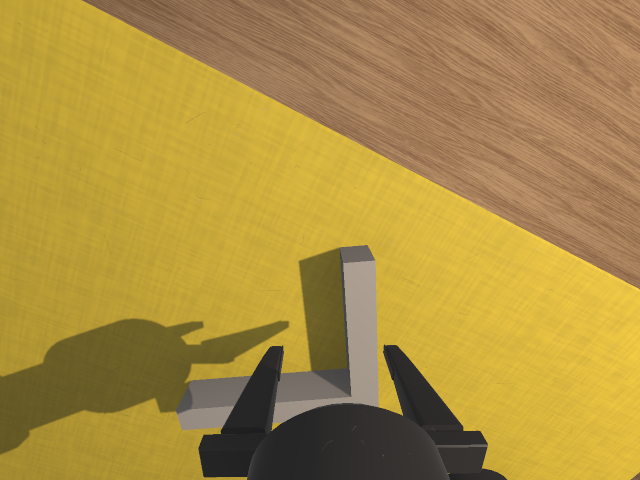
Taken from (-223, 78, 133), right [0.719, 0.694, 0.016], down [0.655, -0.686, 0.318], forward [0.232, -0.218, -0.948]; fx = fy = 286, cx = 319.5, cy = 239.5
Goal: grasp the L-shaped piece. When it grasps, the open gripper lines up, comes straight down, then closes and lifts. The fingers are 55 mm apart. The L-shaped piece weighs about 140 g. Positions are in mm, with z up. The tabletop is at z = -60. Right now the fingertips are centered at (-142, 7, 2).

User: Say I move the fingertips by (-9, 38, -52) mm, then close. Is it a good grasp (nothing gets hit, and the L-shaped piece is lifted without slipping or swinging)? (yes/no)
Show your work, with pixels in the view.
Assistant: Open fingertips: (318, 256) and (398, 256)
Their height above the table: 11 mm
Way in: clear.
The fingers overlap it by 18 mm from their tips.
Width at the pads: 19 mm
Once gripped, the pads press on it head-on.
Weight: about 140 g
Center of mass: (311, 367), 96 mm horizontally from the middle of where it's gripped
The pads can hold that.
Answer: yes
